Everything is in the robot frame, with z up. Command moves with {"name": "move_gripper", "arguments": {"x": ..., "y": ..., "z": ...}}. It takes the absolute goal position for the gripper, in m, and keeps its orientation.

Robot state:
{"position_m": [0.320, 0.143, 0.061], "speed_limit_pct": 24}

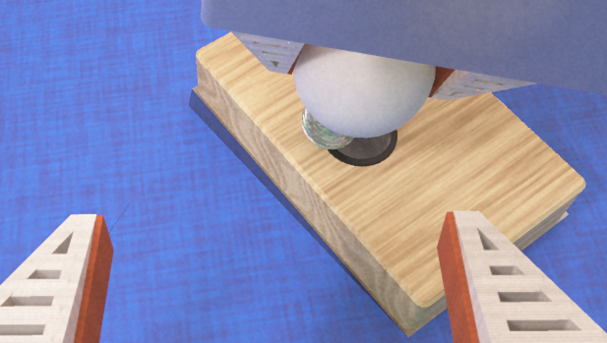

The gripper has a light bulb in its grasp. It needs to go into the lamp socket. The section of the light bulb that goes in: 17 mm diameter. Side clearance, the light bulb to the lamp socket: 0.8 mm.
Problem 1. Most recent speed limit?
24%

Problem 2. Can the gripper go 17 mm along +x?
{"name": "move_gripper", "arguments": {"x": 0.337, "y": 0.143, "z": 0.061}}
